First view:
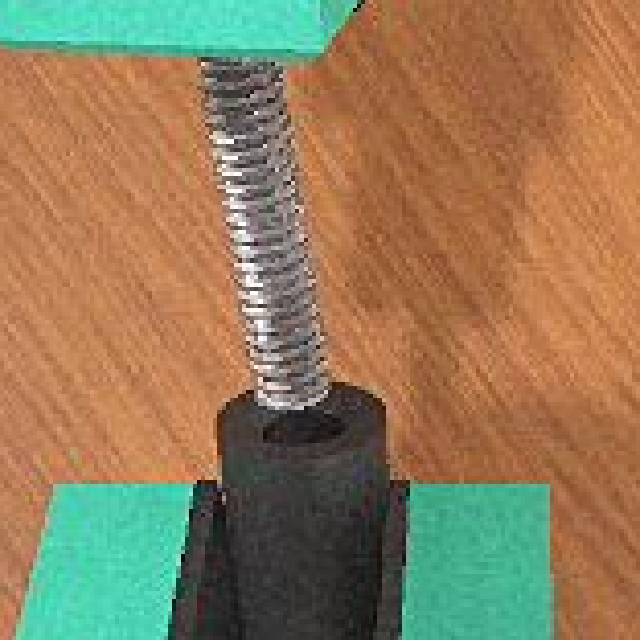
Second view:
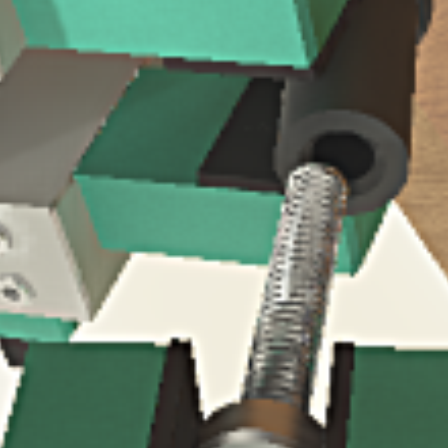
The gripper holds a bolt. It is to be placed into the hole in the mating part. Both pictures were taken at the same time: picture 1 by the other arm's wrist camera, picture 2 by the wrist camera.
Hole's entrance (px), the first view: [301, 417]
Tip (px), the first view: [293, 392]
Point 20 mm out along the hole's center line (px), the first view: [282, 170]
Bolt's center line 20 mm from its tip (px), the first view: [251, 139]
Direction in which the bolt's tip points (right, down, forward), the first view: [0.07, 0.83, 0.56]
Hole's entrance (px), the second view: [342, 164]
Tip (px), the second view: [318, 186]
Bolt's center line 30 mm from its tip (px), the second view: [275, 401]
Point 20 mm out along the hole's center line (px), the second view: [327, 307]
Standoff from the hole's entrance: 3.3 mm
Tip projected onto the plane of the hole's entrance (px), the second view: [320, 164]
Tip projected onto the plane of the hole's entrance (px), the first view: [296, 431]
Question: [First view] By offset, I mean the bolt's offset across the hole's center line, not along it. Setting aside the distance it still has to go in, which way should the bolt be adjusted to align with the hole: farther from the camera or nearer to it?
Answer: Farther
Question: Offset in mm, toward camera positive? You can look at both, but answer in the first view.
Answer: 2.1 mm
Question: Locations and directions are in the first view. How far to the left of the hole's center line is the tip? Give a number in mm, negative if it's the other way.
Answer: 0.4
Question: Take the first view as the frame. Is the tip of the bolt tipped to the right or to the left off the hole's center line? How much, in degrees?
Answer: Right, 4°
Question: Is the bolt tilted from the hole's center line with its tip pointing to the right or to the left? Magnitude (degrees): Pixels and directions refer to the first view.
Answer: Right, 4°
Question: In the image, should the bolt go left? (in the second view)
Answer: No
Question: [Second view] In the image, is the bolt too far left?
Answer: Yes
